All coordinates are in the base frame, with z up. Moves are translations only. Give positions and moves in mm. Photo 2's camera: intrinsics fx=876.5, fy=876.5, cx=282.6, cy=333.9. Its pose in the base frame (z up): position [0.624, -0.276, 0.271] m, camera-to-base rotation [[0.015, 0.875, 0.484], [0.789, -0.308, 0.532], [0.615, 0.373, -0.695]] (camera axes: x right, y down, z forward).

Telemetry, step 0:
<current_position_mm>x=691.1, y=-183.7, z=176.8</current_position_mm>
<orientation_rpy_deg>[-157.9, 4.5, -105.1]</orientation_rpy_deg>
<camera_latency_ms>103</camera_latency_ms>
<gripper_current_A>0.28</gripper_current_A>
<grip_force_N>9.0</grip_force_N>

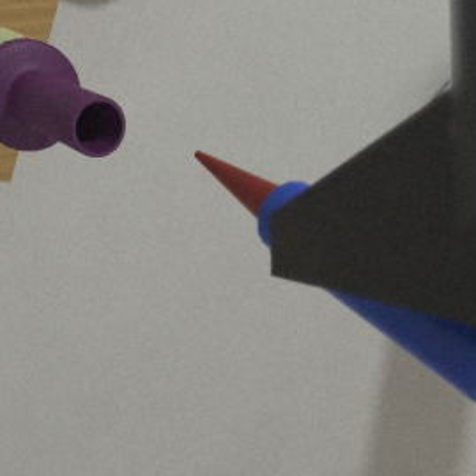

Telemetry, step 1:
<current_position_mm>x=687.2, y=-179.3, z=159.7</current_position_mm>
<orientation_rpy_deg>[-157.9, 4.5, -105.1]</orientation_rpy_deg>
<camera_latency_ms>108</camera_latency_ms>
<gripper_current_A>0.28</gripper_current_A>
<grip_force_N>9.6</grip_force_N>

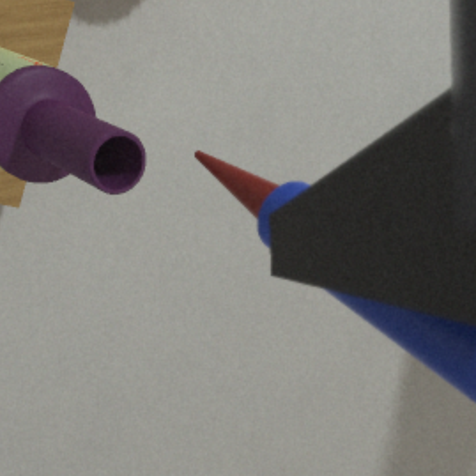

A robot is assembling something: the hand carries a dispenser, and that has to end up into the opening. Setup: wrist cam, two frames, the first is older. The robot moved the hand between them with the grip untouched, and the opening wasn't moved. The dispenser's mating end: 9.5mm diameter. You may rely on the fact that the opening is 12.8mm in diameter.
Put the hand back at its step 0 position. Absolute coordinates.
x=691.1, y=-183.7, z=176.8

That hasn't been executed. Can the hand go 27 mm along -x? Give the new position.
x=660.2, y=-179.3, z=159.7

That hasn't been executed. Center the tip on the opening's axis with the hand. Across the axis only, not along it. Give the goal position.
x=691.3, y=-190.1, z=159.7
